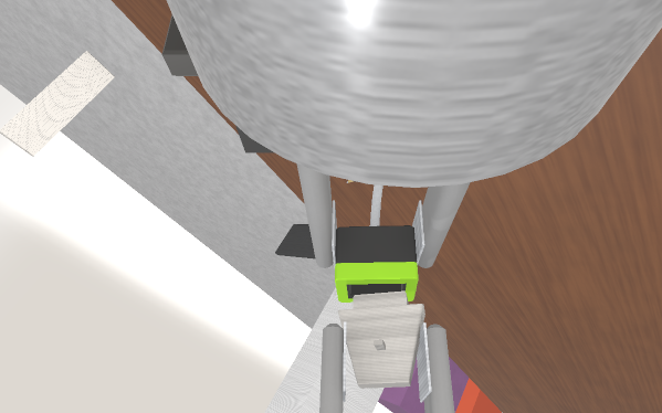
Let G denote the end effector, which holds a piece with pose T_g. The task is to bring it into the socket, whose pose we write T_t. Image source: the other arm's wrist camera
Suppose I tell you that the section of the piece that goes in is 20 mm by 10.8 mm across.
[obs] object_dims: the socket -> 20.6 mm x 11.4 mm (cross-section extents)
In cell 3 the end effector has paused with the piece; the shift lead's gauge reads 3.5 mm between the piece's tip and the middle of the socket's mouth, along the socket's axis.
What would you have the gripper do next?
Twist the piece 9° clockwise, as seen from its back end. Shift the piece 1.9 mm to the left and 0.9 mm further from the camera. Then push it straight in.
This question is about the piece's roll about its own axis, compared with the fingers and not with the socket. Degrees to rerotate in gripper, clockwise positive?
+13°
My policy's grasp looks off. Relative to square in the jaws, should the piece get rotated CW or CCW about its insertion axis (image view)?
CW
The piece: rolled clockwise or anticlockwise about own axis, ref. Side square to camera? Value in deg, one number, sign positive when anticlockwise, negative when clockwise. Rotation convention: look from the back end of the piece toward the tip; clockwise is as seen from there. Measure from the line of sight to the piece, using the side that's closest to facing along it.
8
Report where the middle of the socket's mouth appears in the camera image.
x=376, y=291
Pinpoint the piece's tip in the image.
x=381, y=298
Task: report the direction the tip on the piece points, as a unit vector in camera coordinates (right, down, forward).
[0.00, -0.88, 0.48]
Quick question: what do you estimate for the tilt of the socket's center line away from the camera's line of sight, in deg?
65°
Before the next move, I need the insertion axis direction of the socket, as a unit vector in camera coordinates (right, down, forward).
[0.00, -0.88, 0.48]
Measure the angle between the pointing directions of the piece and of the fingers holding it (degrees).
0°
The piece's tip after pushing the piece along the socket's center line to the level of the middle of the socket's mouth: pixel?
x=381, y=290
